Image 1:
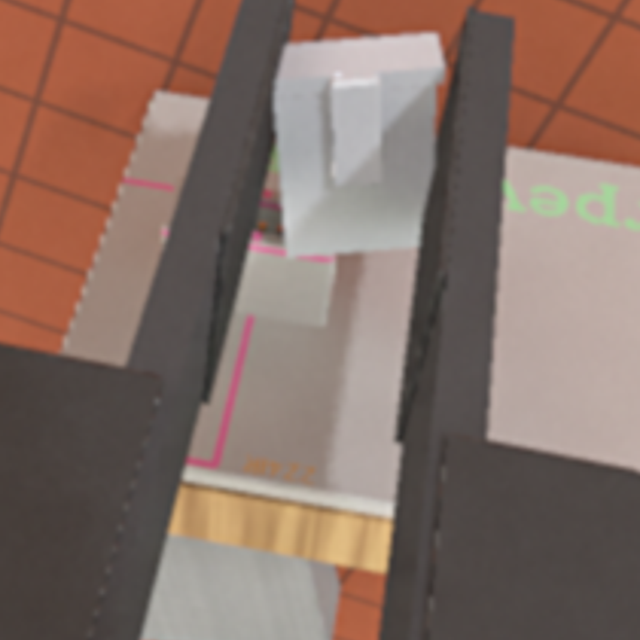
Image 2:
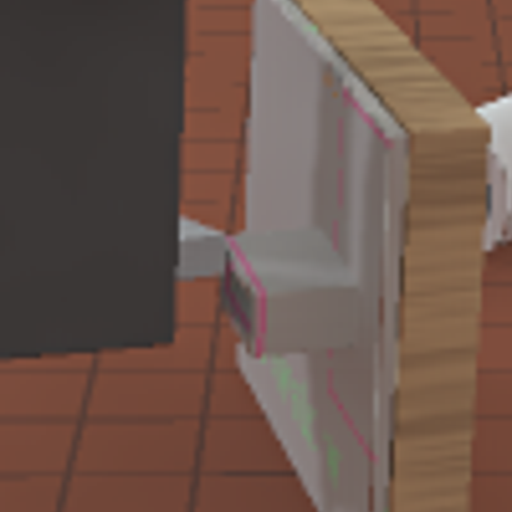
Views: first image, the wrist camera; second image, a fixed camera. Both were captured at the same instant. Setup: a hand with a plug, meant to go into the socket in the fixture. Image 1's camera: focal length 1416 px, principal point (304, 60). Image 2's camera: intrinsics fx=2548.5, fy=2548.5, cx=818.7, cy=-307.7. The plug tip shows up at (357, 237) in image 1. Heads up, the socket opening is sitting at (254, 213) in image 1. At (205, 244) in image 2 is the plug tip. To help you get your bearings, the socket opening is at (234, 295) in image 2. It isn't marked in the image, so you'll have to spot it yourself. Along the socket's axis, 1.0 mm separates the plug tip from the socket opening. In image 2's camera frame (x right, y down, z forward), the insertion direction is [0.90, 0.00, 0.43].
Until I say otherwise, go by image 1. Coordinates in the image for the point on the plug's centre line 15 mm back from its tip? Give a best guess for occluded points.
(354, 130)
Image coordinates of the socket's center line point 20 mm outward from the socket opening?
(263, 70)
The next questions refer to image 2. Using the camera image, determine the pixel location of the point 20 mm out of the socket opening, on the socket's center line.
(53, 313)
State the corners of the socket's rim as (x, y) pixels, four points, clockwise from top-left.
(220, 249), (251, 300), (249, 344), (218, 290)
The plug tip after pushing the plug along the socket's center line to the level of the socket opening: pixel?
(214, 243)
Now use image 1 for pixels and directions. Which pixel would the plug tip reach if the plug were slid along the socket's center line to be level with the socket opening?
(356, 244)
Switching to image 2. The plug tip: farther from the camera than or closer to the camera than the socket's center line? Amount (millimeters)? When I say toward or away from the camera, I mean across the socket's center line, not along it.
9.6 mm farther
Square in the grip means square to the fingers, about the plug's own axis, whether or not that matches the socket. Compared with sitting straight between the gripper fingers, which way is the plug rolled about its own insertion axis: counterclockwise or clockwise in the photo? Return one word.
counterclockwise
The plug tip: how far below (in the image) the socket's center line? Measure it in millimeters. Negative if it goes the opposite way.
-6.1
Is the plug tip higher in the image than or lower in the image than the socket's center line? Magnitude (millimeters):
6.1 mm higher
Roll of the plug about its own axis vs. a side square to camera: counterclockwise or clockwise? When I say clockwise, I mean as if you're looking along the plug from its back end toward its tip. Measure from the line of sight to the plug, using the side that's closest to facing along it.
clockwise
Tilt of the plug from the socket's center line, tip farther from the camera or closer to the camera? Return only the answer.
farther
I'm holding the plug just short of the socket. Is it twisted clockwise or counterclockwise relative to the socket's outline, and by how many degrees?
Counterclockwise, 12.6 degrees.
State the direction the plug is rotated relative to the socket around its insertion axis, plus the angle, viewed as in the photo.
counterclockwise, 12.6°
